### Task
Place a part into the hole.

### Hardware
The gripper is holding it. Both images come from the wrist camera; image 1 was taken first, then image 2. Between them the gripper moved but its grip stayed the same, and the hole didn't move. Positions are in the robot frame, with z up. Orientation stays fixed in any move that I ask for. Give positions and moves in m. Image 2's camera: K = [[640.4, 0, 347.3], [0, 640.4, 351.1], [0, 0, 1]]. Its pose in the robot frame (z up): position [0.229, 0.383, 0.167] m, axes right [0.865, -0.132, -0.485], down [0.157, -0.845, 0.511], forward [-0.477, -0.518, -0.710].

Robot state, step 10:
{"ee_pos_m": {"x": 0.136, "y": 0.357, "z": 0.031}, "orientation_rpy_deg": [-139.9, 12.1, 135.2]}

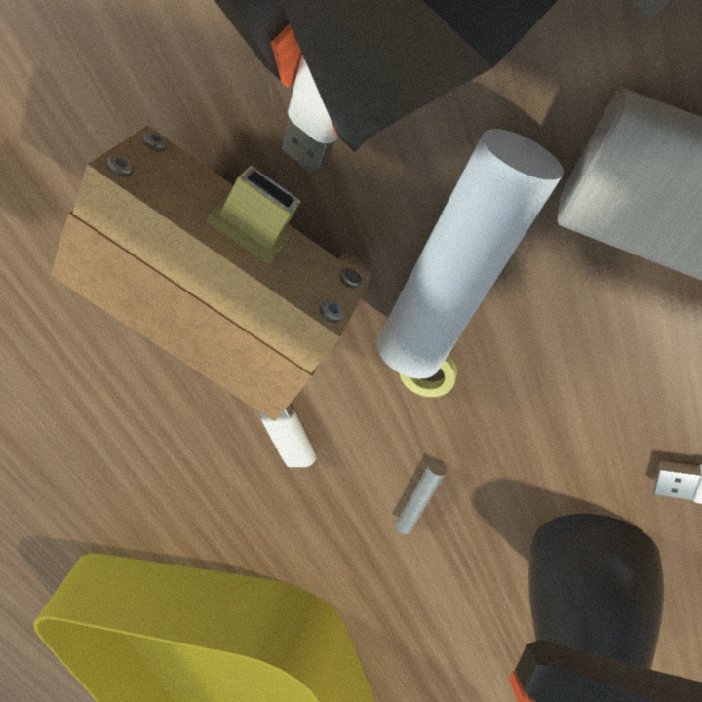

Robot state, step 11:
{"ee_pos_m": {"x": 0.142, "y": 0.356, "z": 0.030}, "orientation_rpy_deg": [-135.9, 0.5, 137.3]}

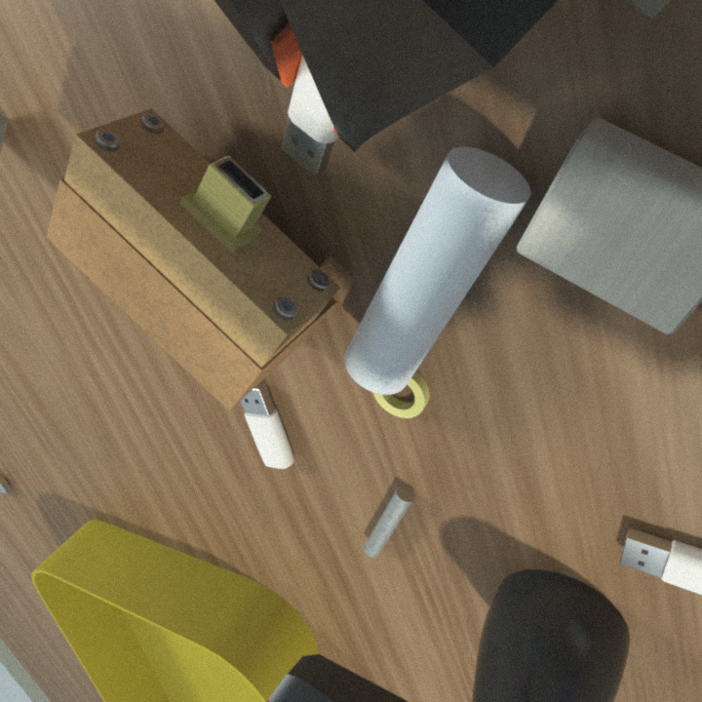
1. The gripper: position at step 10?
{"x": 0.136, "y": 0.357, "z": 0.031}
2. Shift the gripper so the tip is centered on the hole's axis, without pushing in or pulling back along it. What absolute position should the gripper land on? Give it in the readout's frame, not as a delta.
{"x": 0.137, "y": 0.361, "z": 0.044}
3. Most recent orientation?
[-135.9, 0.5, 137.3]
